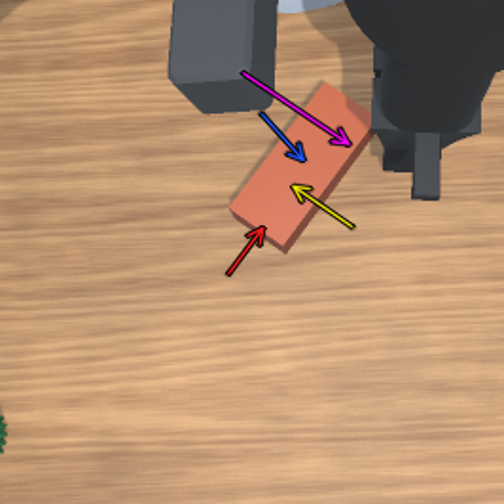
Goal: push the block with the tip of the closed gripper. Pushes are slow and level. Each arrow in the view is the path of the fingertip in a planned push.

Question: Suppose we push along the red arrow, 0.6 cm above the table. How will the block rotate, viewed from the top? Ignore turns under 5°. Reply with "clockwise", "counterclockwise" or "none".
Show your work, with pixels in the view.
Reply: The push goes from (228, 274) to (262, 228).
In the view, it goes mostly up.
The center of mass is at (305, 168).
The push's line passes through the center of mass.
Pushing up, through the center of mass, slides it with almost no turn.
Answer: none
